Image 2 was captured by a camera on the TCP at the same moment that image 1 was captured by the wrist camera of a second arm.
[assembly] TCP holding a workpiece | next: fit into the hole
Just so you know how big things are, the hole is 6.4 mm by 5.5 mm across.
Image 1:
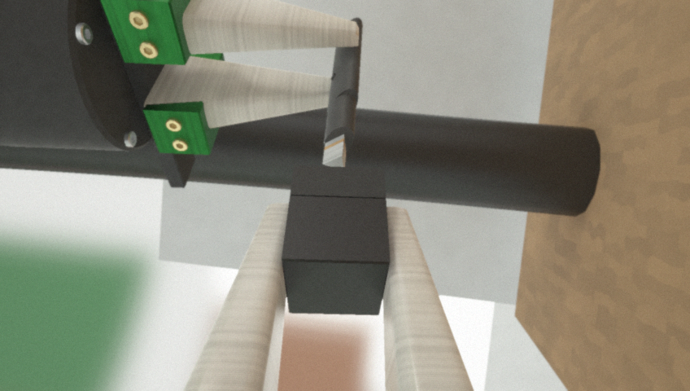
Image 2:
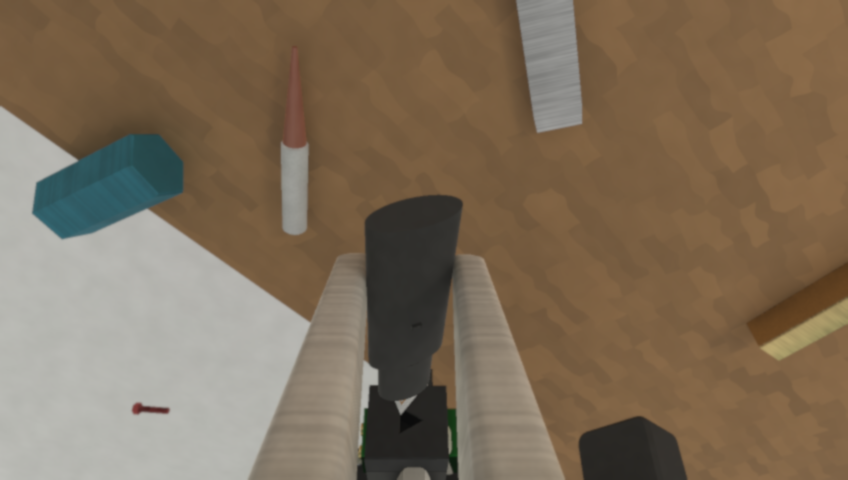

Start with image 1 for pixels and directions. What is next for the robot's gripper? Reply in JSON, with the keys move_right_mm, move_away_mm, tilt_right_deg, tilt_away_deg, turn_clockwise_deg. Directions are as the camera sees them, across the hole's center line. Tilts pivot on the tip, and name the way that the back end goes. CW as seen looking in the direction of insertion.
{"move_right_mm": 0.7, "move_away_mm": -1.1, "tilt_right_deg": -2, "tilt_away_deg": 2, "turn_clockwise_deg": 23}
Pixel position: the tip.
(336, 164)
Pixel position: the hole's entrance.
(338, 197)
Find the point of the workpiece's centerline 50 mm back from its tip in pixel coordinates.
(347, 53)
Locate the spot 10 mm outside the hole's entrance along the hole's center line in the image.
(339, 166)
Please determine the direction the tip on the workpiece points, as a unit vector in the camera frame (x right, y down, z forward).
[-0.05, 0.77, -0.64]
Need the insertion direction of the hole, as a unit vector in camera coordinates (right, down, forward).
[0.00, 0.75, -0.66]
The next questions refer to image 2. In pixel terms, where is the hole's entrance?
(407, 419)
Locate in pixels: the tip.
(402, 401)
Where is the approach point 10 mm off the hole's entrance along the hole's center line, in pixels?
(407, 402)
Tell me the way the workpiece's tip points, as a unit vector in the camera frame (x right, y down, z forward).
[-0.07, 0.69, 0.72]
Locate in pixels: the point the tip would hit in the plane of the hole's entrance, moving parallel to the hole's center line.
(402, 422)
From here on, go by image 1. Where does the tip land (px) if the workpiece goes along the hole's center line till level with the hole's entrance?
(334, 200)
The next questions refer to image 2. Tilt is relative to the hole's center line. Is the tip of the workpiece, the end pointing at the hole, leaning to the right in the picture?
No
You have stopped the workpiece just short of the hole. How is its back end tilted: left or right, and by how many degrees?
Right, 2°
